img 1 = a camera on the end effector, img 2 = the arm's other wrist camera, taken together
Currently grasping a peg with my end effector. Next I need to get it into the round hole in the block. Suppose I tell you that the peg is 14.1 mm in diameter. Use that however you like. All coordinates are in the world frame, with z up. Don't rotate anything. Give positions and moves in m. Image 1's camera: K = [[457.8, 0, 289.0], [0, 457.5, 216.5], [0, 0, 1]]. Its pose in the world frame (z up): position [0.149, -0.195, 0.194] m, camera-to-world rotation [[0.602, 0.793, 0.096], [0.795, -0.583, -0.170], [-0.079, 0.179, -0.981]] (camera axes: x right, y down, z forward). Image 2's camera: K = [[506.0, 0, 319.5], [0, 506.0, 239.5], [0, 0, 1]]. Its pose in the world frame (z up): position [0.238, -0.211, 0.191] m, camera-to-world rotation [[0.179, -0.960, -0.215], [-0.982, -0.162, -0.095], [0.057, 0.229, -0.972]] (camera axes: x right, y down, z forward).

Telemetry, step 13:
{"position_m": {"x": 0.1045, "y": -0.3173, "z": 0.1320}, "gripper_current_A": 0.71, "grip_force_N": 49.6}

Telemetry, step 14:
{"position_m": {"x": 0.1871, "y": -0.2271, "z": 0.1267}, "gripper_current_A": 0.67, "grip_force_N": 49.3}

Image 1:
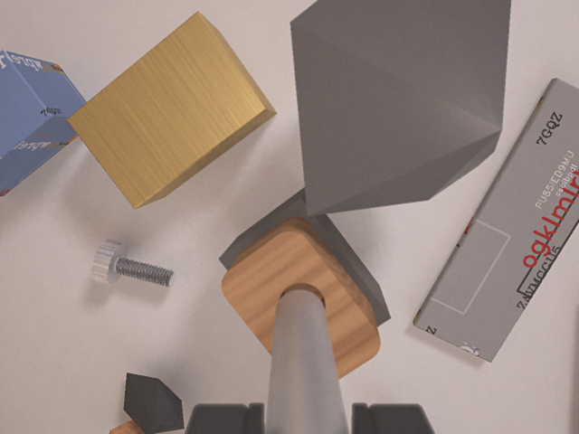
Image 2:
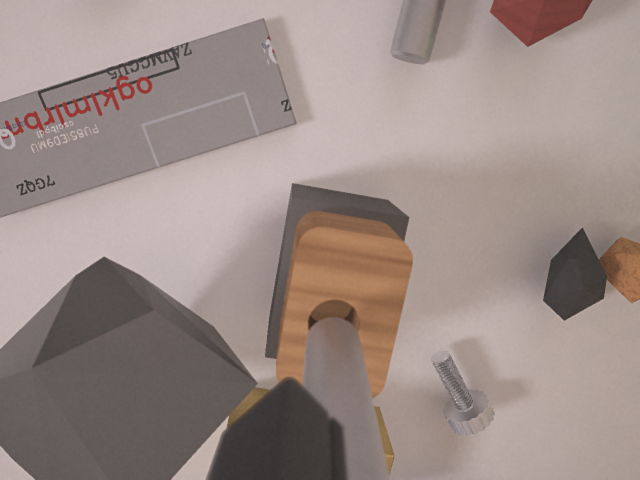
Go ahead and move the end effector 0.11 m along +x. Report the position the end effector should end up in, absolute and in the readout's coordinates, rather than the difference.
{"x": 0.2971, "y": -0.2271, "z": 0.1267}
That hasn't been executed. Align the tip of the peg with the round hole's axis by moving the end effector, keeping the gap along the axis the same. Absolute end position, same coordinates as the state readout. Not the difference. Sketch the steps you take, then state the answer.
Now at {"x": 0.1871, "y": -0.2271, "z": 0.1267}
Move by {"x": 0.0013, "y": -0.0008, "z": 0.0000}
x: 0.1871 + 0.0013 = 0.1884
y: -0.2271 - 0.0008 = -0.2279
z: 0.1267 + 0.0000 = 0.1267
Final answer: {"x": 0.1884, "y": -0.2279, "z": 0.1267}
